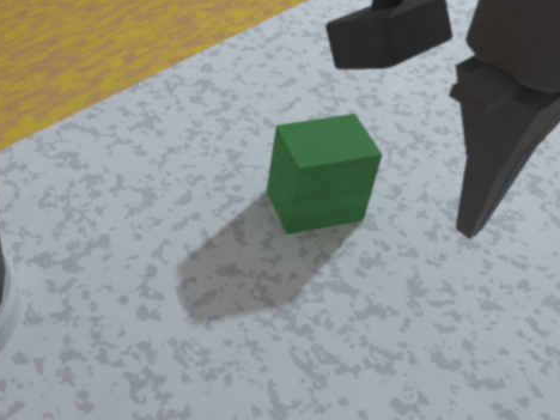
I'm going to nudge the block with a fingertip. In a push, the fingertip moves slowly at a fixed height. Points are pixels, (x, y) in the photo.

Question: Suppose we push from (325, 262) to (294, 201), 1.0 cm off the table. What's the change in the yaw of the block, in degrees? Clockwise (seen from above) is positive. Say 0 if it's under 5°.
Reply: 28
